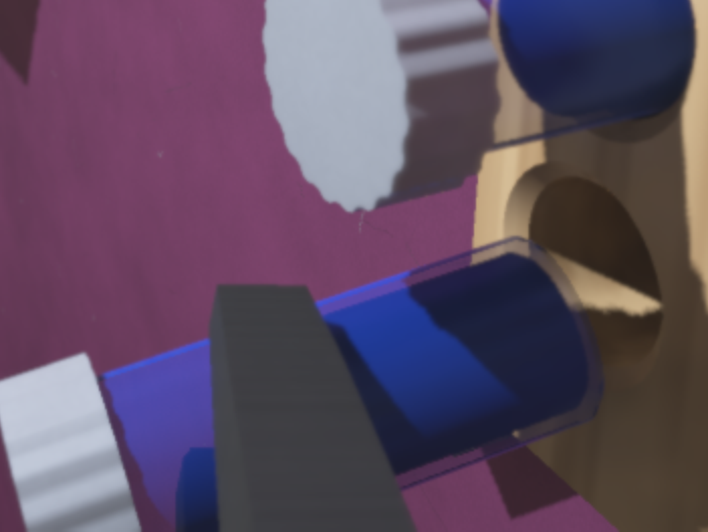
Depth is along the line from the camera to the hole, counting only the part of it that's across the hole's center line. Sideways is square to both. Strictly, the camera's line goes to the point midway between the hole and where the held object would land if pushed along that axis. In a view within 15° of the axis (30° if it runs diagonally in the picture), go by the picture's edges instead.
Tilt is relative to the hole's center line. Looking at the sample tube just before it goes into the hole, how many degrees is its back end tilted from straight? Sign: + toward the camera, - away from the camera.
-14.8°

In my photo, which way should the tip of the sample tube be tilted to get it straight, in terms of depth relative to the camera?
Away from the camera

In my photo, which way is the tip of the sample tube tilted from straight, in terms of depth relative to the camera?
Toward the camera

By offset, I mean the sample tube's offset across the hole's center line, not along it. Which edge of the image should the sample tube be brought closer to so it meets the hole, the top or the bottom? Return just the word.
top

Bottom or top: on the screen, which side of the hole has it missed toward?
bottom

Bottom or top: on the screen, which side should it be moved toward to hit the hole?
top

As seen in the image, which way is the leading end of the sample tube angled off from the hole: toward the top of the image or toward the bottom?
top
